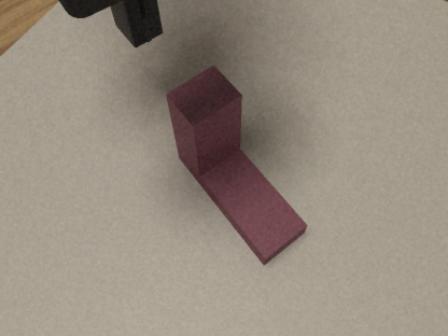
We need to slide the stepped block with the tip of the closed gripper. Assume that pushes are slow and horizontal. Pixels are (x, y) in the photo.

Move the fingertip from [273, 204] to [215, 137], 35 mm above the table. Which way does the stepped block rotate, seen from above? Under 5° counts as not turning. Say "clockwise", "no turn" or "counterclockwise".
no turn
